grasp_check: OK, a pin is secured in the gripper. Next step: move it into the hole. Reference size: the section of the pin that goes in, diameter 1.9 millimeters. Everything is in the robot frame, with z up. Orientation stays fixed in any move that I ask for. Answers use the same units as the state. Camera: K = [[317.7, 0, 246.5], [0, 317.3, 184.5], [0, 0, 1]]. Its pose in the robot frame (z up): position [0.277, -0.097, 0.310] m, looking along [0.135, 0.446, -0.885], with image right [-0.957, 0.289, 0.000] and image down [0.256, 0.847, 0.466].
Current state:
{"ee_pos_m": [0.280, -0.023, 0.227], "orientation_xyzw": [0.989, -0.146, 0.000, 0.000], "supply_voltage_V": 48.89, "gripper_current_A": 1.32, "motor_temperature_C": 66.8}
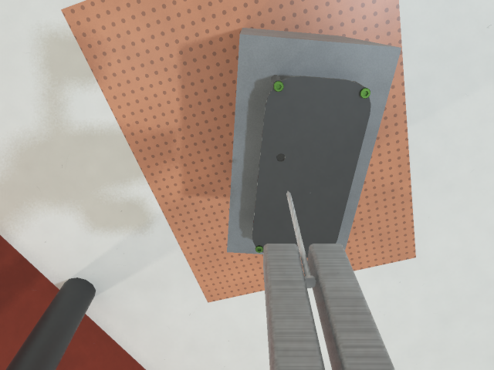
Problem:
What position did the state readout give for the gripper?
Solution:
[0.280, -0.023, 0.227]
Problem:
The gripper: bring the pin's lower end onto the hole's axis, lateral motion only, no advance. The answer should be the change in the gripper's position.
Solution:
[0.000, -0.001, 0.000]
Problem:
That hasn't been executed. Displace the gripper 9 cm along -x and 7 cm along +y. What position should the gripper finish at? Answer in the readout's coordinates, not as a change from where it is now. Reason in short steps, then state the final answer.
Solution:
Now at [0.280, -0.023, 0.227]
Move by [-0.090, 0.070, 0.000]
x: 0.280 - 0.090 = 0.190
y: -0.023 + 0.070 = 0.047
z: 0.227 + 0.000 = 0.227
Answer: [0.190, 0.047, 0.227]
